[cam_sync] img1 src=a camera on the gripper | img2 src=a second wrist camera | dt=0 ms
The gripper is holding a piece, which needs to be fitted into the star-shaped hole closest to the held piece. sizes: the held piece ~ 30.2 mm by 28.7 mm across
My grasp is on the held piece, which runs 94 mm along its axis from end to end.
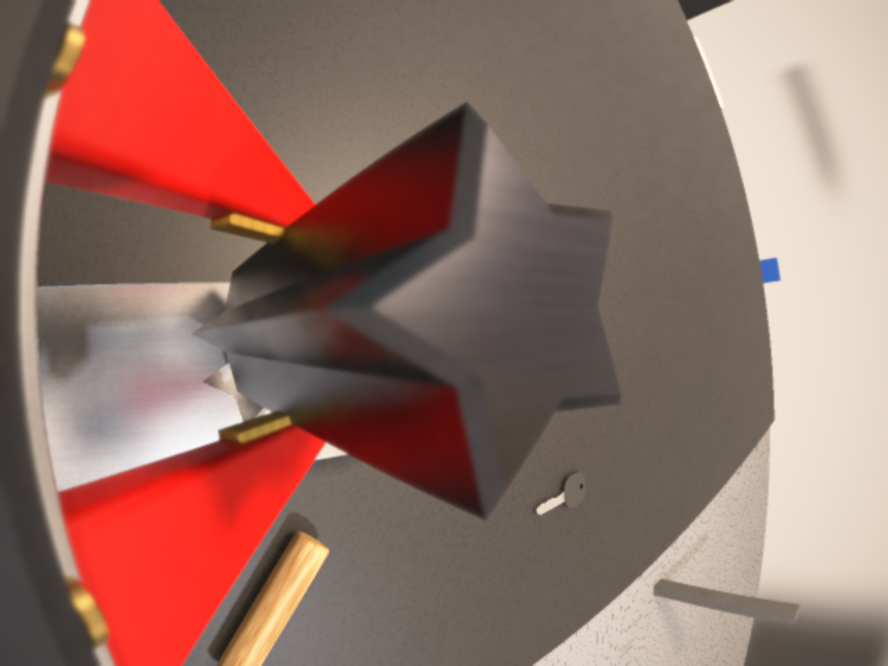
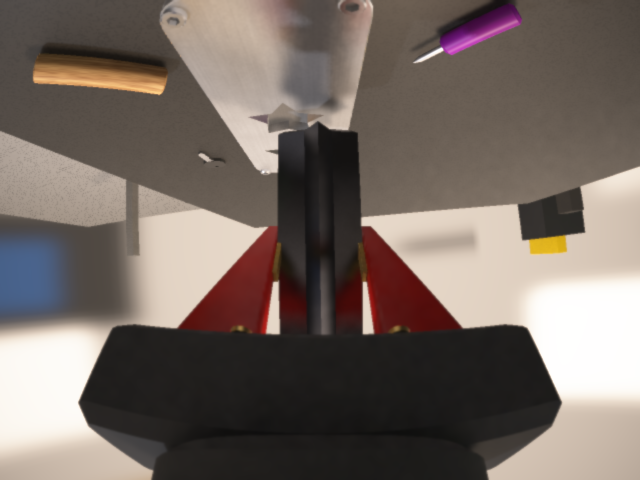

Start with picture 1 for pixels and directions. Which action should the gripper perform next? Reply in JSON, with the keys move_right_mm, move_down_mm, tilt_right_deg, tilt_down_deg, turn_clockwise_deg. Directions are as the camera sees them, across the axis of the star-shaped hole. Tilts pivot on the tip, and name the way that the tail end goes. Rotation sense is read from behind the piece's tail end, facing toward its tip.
{"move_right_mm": 3.8, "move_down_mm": 12.8, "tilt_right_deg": 0, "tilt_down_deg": 1, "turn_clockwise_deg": 0}
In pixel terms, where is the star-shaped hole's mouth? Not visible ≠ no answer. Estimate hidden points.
(259, 377)
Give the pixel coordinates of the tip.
(251, 330)
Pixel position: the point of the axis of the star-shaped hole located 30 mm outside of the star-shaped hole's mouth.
(289, 390)
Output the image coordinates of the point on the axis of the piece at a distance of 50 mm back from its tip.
(317, 324)
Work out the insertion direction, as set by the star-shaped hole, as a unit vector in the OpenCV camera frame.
[-0.60, 0.00, 0.80]
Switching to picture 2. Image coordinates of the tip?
(318, 134)
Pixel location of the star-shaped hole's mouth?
(286, 120)
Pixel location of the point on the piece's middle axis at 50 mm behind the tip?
(320, 263)
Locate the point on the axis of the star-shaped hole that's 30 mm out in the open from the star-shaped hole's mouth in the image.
(284, 190)
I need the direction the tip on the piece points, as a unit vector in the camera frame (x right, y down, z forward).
[-0.02, -1.00, 0.06]
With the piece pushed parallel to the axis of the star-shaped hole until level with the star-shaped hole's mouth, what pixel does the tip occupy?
(318, 116)
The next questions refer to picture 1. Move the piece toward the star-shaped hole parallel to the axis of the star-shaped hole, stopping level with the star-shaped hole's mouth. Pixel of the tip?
(245, 331)
